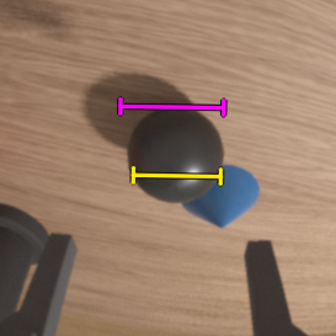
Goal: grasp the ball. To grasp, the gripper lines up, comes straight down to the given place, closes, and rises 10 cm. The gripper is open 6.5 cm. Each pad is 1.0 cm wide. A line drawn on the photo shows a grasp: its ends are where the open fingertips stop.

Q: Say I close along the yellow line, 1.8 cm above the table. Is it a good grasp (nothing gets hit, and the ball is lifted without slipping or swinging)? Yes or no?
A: No
